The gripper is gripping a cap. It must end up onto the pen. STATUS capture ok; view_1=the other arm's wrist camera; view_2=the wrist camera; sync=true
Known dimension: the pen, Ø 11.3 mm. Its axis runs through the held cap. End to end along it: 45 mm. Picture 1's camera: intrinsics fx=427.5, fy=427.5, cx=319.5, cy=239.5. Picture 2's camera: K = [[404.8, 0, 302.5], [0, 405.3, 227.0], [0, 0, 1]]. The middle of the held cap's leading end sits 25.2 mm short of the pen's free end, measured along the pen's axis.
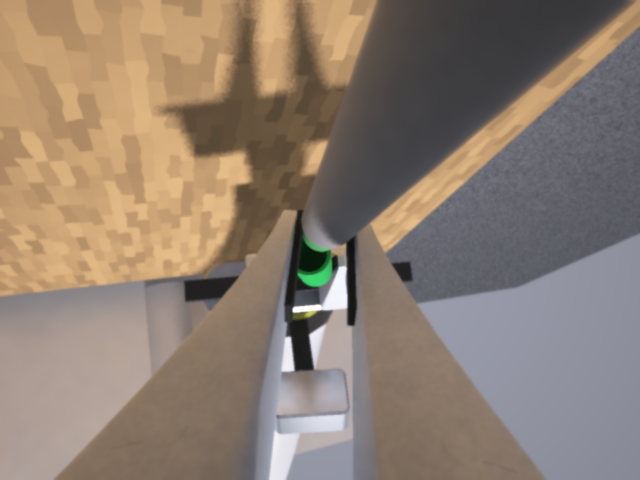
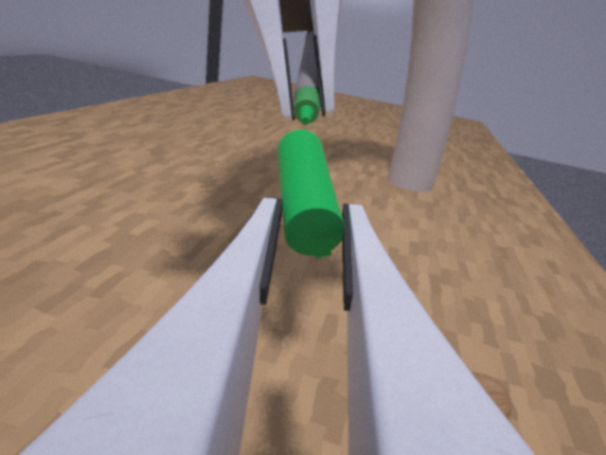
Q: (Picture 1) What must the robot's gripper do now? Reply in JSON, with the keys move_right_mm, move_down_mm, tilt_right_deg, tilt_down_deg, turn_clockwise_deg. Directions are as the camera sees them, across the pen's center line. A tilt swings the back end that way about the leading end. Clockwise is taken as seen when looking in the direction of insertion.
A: {"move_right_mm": 0.3, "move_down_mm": -1.7, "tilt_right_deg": -9, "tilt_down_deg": -2, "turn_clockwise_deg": 0}
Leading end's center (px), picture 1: (308,253)
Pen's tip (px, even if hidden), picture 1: (318,237)
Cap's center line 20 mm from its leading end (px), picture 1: (312,261)
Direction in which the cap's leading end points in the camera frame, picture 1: [-0.04, -0.18, -0.98]
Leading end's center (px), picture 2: (299,150)
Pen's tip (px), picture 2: (305,121)
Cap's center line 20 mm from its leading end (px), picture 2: (305,181)
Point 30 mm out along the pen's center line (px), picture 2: (300,161)
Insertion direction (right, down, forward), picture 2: [0.06, -0.64, 0.77]
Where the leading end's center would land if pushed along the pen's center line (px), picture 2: (304,117)
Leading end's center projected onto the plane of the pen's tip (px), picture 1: (317,243)
